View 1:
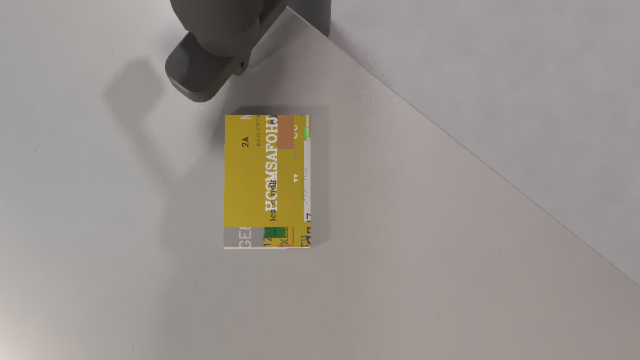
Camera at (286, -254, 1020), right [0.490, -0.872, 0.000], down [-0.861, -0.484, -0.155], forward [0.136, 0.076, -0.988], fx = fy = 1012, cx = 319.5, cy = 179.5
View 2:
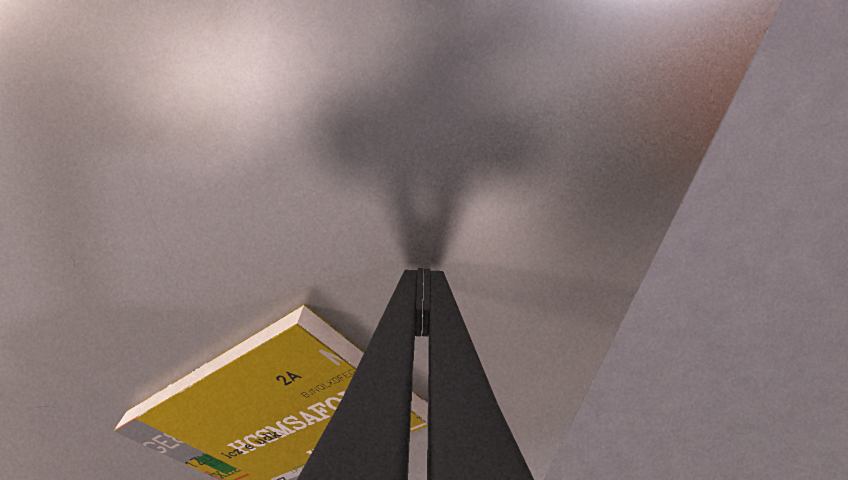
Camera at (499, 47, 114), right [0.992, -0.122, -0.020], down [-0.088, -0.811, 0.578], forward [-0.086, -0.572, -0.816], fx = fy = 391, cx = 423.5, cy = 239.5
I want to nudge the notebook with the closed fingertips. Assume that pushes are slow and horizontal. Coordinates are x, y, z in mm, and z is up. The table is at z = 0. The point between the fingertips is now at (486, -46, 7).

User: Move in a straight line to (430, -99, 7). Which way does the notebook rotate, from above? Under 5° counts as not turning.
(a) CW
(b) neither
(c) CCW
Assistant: b

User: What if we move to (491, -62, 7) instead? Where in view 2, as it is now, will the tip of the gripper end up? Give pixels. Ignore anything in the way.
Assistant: (442, 310)

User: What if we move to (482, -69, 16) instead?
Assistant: (421, 341)
